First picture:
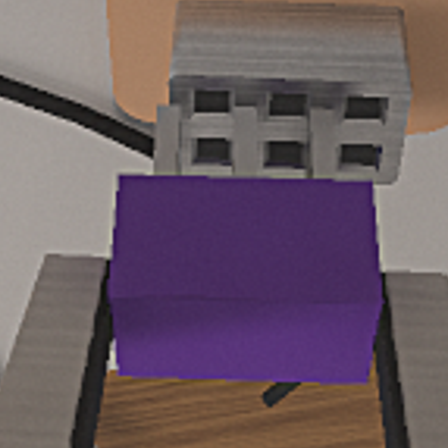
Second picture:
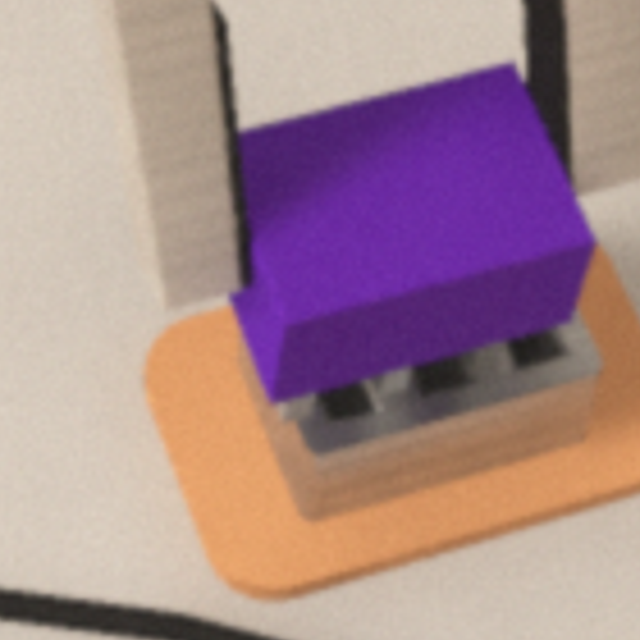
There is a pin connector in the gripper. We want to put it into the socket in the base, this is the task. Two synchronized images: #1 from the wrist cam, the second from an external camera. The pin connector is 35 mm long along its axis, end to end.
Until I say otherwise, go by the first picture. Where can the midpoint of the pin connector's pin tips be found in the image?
[244, 135]
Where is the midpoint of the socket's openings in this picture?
[286, 131]
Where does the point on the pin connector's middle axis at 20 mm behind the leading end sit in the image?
[243, 247]
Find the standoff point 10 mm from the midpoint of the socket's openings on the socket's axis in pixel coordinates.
[286, 183]
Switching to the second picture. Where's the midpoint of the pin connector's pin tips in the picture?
[369, 337]
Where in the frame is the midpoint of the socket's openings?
[421, 325]
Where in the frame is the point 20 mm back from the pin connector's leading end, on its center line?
[388, 254]
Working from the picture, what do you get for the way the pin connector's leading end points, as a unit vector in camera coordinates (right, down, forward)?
[-0.09, 0.58, 0.81]
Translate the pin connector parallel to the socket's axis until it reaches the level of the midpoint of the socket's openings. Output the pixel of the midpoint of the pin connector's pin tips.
[368, 341]
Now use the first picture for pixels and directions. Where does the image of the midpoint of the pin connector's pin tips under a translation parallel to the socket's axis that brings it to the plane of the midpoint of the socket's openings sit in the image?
[244, 130]
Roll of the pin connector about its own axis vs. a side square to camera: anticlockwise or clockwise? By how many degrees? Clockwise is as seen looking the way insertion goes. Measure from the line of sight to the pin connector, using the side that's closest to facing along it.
1 degree clockwise
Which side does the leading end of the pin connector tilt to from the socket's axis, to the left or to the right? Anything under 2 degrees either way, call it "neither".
neither
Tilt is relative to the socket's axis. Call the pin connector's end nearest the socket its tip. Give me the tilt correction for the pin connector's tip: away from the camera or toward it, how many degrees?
Away from the camera, 4°
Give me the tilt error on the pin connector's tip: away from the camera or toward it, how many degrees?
Toward the camera, 4°
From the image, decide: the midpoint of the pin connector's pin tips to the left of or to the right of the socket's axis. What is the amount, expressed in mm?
6.9 mm left
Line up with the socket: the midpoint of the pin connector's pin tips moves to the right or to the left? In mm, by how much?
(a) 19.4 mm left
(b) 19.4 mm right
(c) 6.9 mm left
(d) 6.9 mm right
d
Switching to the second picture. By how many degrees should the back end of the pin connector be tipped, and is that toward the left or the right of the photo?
3°, toward the left.
